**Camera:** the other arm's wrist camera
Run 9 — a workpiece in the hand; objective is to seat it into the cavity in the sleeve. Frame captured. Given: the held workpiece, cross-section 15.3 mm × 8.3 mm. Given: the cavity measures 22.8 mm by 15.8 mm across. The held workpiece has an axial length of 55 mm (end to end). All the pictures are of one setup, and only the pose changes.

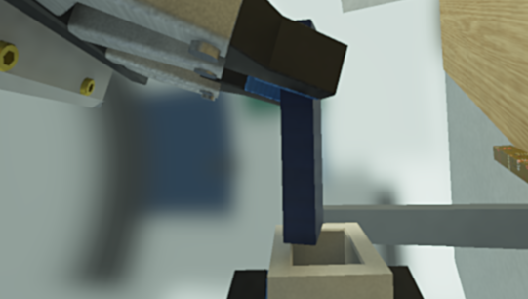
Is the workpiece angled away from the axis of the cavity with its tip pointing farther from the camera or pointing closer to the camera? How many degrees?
2° farther
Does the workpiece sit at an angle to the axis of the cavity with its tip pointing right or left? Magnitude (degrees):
0°
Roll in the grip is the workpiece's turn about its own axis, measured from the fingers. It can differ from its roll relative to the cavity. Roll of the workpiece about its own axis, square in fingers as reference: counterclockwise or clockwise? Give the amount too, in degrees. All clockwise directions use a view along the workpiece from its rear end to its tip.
28° clockwise
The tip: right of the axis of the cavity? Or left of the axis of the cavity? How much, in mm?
4.5 mm left

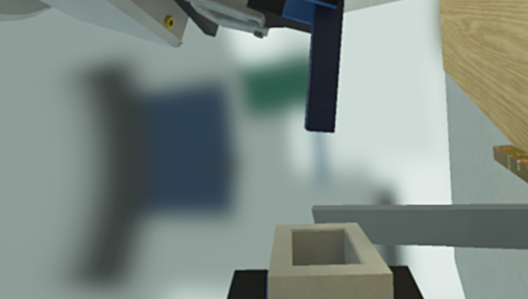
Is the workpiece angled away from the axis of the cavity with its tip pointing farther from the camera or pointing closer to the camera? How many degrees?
2° farther
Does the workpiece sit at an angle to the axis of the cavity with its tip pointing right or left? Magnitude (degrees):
5° left
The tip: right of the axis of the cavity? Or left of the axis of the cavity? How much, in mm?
0.3 mm left

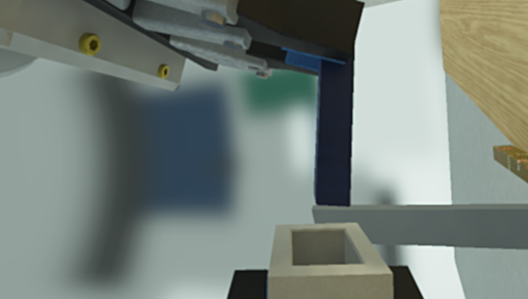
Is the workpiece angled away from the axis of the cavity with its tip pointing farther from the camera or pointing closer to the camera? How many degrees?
2° closer
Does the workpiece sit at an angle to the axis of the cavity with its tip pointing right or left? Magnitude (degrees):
4° left
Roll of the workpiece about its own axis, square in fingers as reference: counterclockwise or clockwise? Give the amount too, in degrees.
0°
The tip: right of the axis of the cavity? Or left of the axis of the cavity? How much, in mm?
2.5 mm right

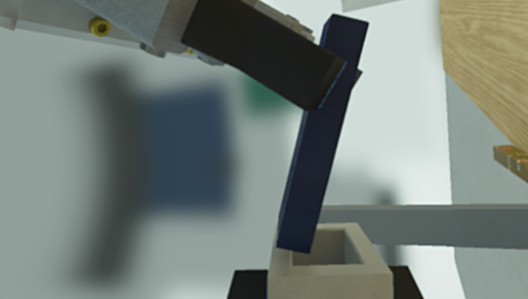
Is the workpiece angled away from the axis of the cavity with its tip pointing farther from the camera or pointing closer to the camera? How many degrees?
11° farther
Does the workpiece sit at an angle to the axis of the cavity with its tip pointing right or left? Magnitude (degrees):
14° left
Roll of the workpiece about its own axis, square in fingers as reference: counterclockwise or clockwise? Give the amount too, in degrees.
22° counterclockwise
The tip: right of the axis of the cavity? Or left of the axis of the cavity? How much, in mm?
7.8 mm left

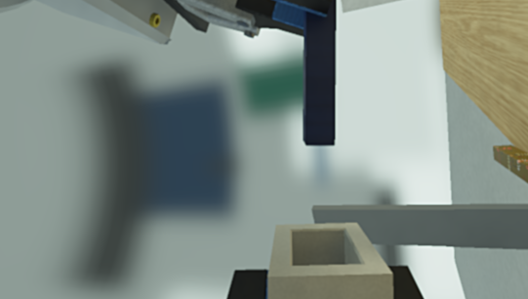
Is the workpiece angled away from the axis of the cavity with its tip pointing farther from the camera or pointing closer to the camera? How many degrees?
2° farther
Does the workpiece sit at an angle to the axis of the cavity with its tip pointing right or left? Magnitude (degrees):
2° left
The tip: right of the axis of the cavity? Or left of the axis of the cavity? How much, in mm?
0.6 mm left
